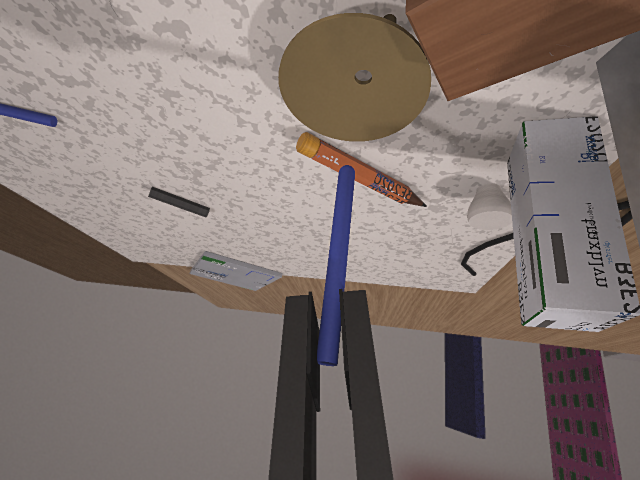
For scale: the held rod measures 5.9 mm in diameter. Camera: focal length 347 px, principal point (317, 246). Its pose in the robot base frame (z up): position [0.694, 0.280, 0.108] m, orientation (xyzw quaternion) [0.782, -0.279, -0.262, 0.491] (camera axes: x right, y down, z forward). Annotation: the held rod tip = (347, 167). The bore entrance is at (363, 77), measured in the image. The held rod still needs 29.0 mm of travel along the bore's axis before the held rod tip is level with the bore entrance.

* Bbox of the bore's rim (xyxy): [354, 69, 372, 84]
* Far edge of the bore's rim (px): (362, 84)
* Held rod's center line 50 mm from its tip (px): (333, 298)
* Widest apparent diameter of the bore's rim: 18 px
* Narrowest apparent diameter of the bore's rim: 15 px
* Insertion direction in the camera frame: [0.14, -0.91, 0.38]
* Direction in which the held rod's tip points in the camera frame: [0.12, -0.87, 0.47]
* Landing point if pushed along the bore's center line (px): (355, 105)
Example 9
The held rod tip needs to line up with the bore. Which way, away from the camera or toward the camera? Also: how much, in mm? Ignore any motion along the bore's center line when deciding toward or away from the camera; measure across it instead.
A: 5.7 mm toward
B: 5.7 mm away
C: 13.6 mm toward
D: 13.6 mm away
C
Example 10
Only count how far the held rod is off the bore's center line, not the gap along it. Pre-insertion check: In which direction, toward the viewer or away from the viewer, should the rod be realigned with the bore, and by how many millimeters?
Toward the viewer, 13.6 mm
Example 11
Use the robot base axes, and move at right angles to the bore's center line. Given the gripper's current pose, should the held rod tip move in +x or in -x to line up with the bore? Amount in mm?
+x, 10.6 mm
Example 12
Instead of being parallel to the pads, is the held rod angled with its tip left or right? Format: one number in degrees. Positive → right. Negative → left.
10
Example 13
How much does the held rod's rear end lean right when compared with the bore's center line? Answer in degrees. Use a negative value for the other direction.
1
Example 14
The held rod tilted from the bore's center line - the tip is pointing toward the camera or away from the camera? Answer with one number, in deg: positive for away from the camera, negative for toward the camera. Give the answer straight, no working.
6
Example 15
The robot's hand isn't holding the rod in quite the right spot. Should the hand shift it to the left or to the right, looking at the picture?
It should shift it to the right.
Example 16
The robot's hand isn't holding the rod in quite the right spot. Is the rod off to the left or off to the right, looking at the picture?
It's off to the left.
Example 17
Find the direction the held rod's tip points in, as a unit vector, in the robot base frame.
[-0.08, -0.06, -1.00]
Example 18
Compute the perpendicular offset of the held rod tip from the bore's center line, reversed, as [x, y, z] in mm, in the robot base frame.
[10.6, 8.6, 0.0]
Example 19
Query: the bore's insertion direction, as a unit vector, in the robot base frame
[0.00, 0.00, -1.00]
